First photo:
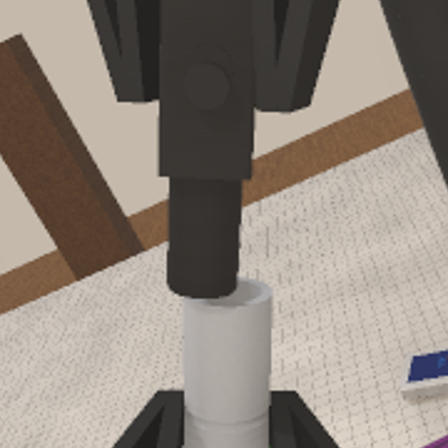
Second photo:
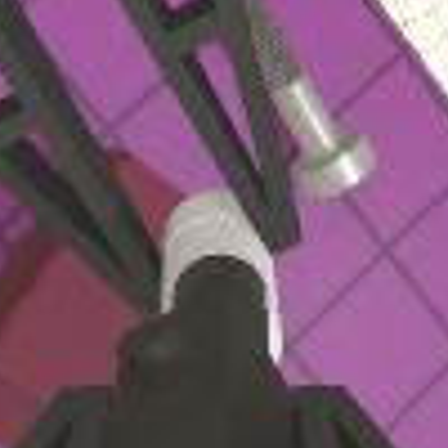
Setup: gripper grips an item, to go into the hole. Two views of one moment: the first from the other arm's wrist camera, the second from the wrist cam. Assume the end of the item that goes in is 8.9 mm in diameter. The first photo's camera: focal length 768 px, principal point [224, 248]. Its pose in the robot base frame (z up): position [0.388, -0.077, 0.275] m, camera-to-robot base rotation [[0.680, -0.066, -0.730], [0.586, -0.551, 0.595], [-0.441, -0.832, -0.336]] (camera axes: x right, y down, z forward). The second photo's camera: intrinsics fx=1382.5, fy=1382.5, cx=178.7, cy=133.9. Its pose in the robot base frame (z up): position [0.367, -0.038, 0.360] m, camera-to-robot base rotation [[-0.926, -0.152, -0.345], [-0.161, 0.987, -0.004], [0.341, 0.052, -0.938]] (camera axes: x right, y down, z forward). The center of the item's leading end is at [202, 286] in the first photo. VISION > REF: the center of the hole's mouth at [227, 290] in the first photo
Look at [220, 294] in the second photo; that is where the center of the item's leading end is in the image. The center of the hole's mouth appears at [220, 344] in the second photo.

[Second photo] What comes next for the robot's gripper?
Swing the item's back end 2° right, pivoting on its tip. Move the item 7.0 mm to the far side. Then guide it straight in.
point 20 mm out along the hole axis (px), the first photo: [228, 141]
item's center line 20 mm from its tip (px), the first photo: [207, 127]
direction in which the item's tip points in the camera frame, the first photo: [-0.04, 0.95, 0.30]
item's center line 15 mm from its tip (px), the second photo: [216, 377]
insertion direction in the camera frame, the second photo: [0.01, -0.36, 0.93]
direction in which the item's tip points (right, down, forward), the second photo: [0.05, -0.36, 0.93]
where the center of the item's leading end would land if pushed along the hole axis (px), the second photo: [219, 281]
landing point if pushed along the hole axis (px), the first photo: [202, 307]
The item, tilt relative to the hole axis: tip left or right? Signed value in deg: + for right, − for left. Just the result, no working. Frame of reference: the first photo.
-2
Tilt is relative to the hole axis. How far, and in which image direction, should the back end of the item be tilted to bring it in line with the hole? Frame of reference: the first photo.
2° to the left
